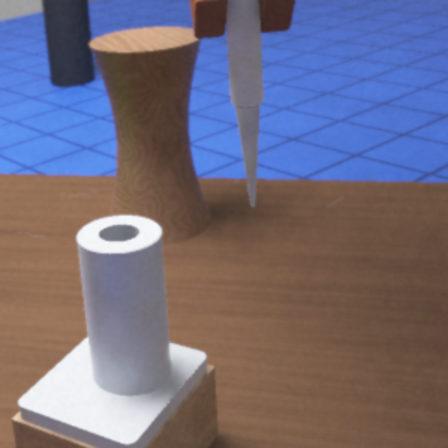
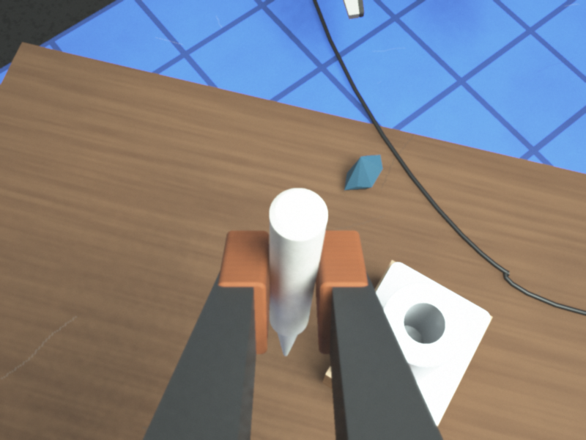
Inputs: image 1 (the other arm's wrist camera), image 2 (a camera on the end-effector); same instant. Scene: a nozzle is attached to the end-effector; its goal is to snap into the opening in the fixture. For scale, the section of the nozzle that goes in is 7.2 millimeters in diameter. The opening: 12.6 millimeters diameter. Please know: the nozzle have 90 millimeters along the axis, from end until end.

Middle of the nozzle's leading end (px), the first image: (253, 206)
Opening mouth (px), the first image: (119, 232)
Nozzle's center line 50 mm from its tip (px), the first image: (244, 48)
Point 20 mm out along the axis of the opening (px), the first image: (113, 170)
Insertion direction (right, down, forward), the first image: [0.10, 0.94, 0.33]
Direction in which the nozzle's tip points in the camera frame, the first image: [0.14, 0.90, 0.40]
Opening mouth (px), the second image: (424, 323)
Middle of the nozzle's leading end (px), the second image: (285, 353)
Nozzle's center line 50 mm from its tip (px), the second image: (291, 295)
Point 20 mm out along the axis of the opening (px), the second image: (439, 307)
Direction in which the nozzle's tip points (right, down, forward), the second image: [-0.03, 0.44, 0.90]
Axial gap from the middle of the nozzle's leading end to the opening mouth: 1.5 mm
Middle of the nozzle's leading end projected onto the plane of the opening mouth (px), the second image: (285, 354)
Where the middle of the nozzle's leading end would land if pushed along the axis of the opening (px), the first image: (253, 210)

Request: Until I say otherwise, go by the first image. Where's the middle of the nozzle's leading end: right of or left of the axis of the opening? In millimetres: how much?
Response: Right, 40.4 mm

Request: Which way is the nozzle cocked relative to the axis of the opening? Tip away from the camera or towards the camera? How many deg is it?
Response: Away, 5.0°

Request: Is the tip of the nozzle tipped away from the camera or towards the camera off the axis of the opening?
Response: Away

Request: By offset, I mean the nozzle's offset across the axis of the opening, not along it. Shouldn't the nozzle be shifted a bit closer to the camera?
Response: Yes

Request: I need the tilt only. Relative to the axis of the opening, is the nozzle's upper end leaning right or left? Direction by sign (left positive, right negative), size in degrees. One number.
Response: 1.6

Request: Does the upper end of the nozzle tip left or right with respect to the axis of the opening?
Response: Left
